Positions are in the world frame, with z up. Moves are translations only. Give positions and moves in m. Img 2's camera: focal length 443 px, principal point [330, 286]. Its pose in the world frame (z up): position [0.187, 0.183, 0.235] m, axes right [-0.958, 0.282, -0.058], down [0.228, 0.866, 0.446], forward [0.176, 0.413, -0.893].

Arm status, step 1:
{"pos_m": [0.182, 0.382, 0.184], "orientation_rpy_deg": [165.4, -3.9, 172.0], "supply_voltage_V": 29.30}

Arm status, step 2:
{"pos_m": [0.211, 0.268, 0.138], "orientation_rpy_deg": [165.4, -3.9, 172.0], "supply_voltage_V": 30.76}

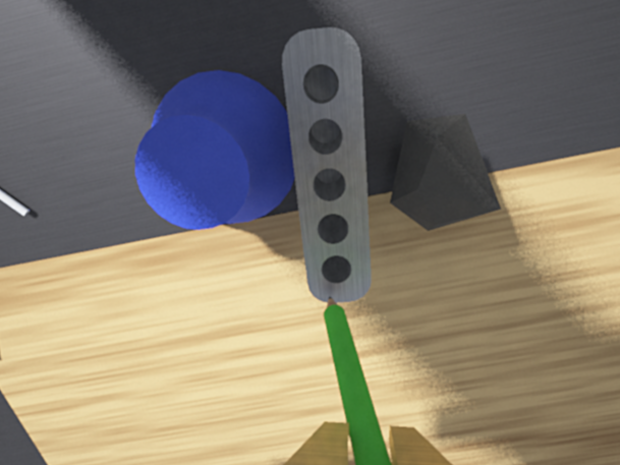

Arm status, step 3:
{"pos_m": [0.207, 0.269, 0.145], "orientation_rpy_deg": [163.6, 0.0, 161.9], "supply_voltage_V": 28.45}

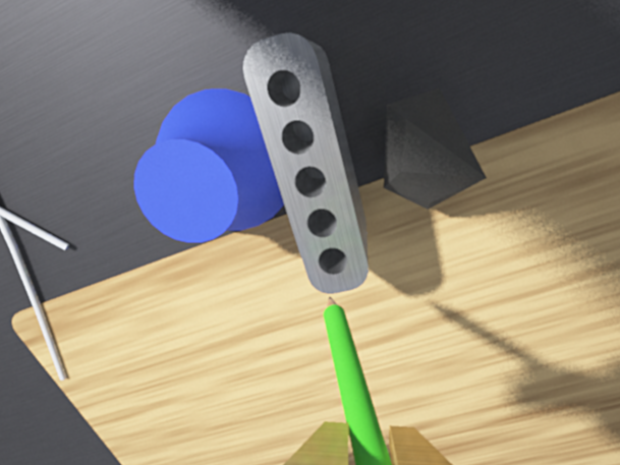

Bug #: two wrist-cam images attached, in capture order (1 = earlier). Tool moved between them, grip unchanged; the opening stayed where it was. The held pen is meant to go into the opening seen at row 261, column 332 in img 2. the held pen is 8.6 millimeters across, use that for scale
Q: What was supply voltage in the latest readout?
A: 28.45 V
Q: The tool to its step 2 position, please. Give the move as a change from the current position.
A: [0.004, -0.001, -0.007]
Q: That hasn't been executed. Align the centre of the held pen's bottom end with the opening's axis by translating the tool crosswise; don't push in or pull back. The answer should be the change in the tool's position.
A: [-0.004, -0.011, 0.000]
